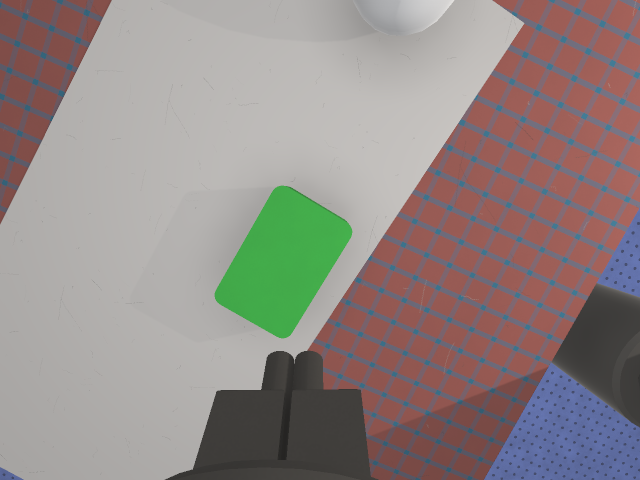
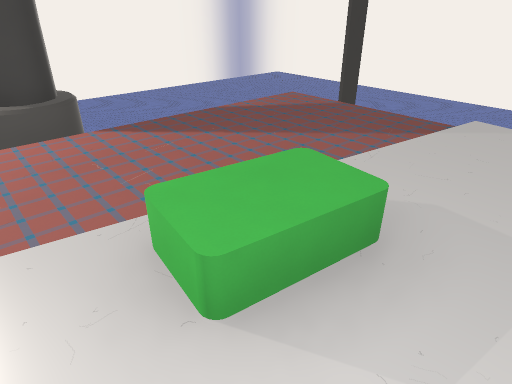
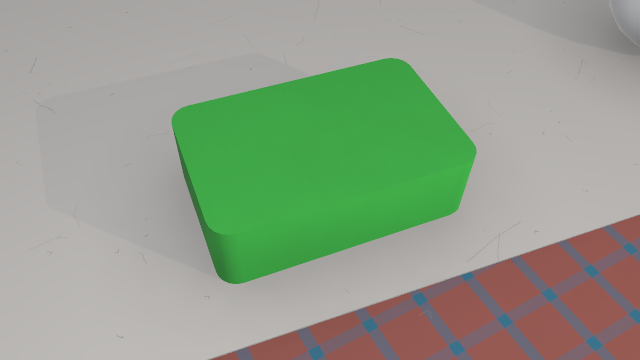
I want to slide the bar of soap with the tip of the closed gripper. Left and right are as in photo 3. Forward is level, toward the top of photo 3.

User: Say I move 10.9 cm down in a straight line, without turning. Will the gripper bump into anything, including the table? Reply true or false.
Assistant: true
